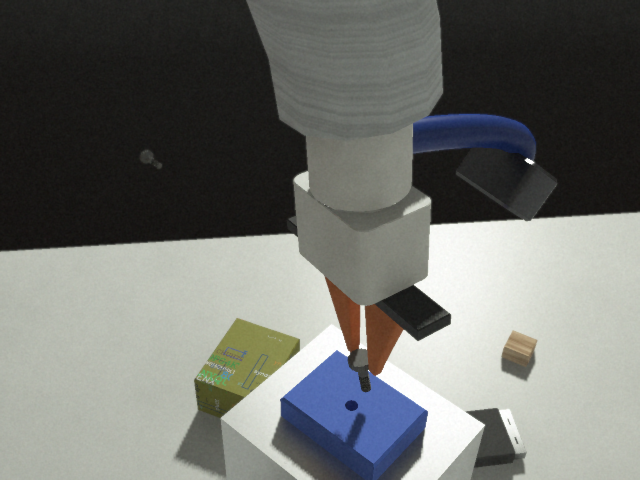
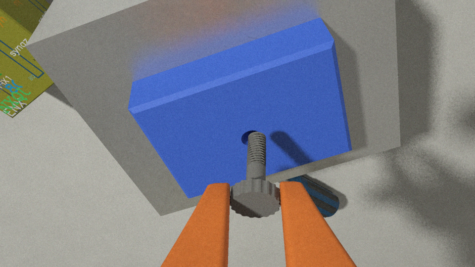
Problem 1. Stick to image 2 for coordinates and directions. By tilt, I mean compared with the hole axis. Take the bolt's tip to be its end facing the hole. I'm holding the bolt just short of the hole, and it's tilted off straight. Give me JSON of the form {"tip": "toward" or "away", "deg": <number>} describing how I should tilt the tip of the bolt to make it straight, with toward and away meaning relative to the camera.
{"tip": "away", "deg": 5}
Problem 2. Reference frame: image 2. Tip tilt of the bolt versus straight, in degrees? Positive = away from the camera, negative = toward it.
-5°
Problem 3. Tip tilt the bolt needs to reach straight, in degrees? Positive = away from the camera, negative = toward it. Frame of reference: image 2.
+5°
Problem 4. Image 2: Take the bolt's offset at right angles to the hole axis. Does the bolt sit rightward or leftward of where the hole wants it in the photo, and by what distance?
Rightward, 1.6 mm
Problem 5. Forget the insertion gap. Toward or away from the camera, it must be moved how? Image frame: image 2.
Away from the camera
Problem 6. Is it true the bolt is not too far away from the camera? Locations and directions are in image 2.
Yes
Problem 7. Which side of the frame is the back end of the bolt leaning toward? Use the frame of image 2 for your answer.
Left
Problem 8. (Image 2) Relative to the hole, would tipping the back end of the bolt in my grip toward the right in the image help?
Yes
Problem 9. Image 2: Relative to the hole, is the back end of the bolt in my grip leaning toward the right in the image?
No
